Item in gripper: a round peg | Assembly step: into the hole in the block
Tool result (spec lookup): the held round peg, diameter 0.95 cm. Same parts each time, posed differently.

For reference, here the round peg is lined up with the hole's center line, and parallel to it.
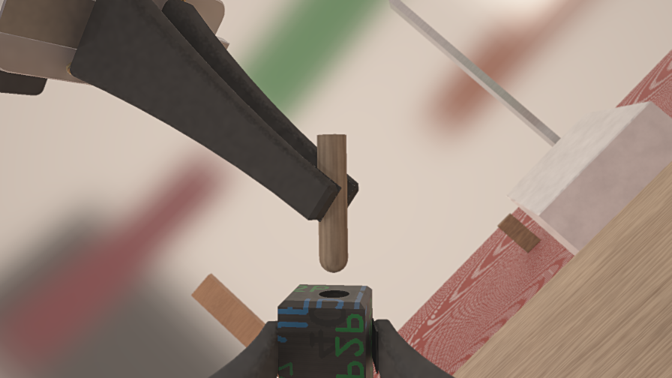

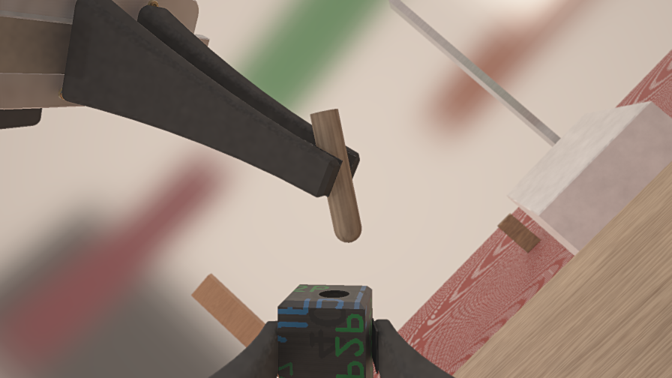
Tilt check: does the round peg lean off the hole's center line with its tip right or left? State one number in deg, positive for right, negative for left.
11
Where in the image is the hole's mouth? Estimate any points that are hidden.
(334, 293)
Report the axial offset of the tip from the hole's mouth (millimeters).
16.0 mm

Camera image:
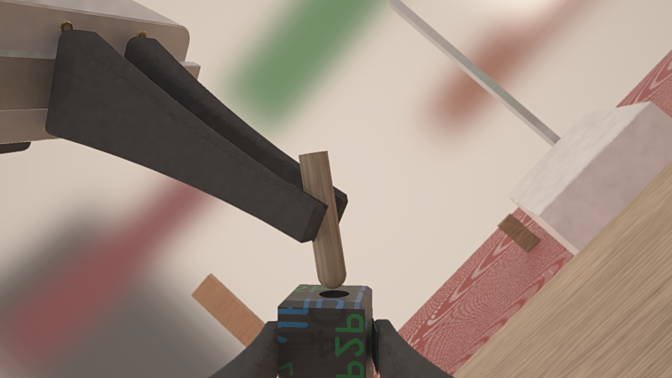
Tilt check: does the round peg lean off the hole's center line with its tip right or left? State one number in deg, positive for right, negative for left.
8
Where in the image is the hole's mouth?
(334, 293)
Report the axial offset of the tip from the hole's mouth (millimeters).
1.8 mm

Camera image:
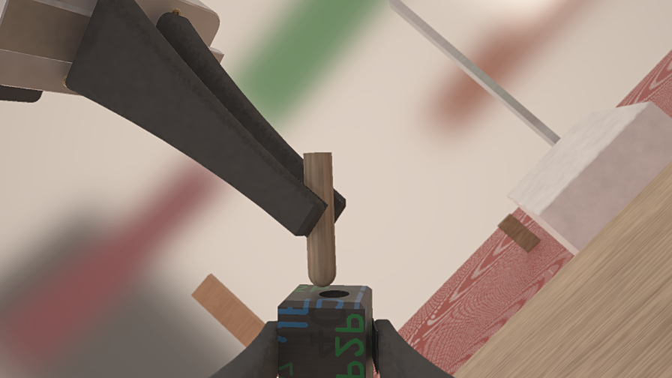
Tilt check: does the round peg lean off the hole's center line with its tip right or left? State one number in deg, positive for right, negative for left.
1
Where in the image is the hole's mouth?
(334, 293)
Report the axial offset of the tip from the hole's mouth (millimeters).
1.6 mm

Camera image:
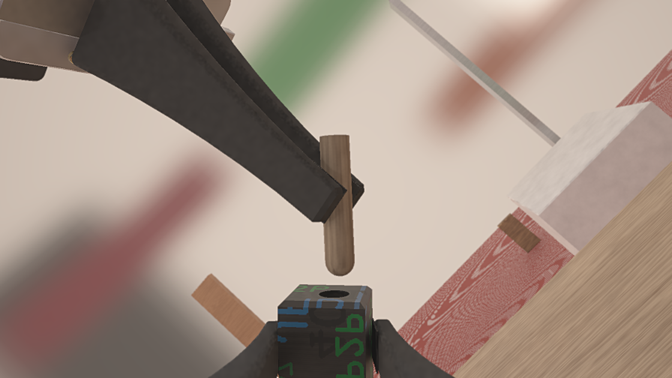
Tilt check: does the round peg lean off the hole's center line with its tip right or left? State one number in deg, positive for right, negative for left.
2
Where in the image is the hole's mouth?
(334, 293)
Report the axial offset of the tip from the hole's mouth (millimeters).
6.6 mm

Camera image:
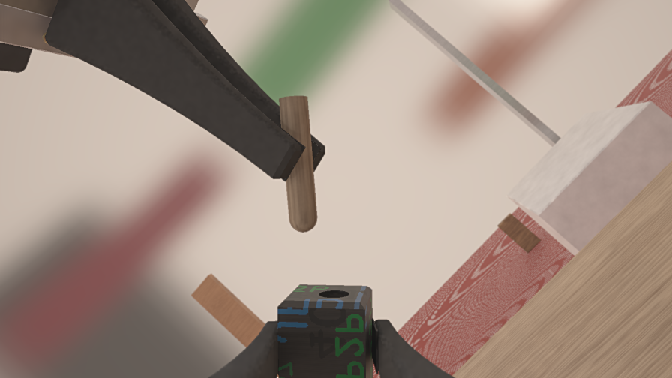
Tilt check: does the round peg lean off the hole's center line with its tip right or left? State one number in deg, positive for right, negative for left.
4
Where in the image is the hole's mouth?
(334, 293)
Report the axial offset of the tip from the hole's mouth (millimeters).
19.9 mm

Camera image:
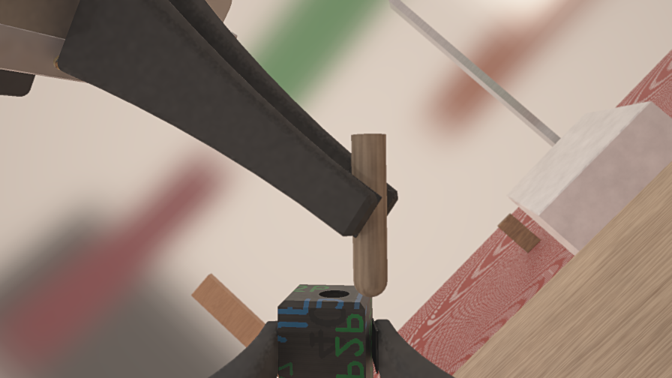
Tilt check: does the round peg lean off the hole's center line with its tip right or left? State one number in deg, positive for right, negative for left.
0
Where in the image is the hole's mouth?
(334, 293)
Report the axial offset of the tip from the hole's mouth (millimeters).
5.4 mm

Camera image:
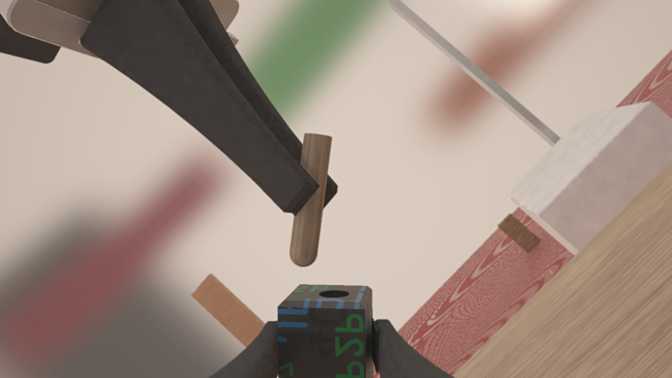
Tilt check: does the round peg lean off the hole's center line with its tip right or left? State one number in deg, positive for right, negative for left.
-8
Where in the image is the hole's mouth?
(334, 293)
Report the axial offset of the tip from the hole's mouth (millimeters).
8.0 mm
